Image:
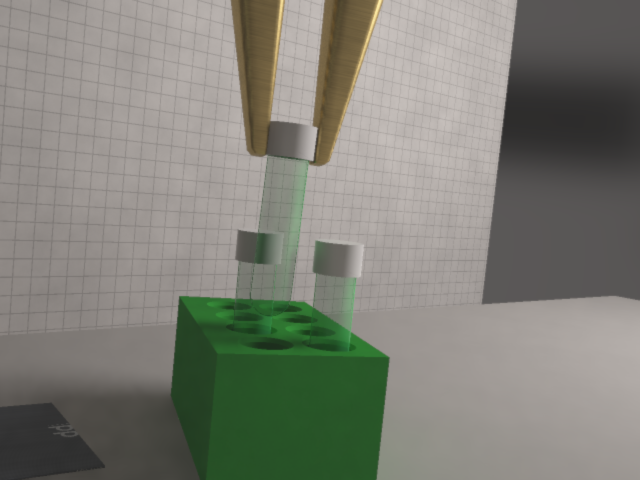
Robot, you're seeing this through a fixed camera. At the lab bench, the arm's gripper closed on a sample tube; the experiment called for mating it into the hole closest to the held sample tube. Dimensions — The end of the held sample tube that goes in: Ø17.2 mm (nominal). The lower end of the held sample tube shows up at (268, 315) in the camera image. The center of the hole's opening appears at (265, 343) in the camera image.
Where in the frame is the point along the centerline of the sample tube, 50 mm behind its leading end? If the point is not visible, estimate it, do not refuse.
(283, 197)

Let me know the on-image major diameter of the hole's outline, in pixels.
47 px

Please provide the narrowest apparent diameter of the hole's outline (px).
10 px

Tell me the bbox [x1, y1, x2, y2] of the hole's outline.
[242, 337, 289, 348]

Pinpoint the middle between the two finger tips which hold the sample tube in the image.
(288, 160)

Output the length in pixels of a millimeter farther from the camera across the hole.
0.5

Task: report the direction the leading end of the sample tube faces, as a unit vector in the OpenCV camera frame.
[-0.13, 0.99, 0.07]

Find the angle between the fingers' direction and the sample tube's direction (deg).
7°

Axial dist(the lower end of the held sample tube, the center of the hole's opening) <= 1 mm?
no

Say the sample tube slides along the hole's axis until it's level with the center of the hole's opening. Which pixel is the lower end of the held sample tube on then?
(265, 341)

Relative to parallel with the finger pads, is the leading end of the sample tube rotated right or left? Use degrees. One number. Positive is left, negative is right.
-1

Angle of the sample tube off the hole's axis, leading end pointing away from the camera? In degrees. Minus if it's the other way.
-1

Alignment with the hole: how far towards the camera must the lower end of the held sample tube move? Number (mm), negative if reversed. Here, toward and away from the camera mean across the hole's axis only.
2.2
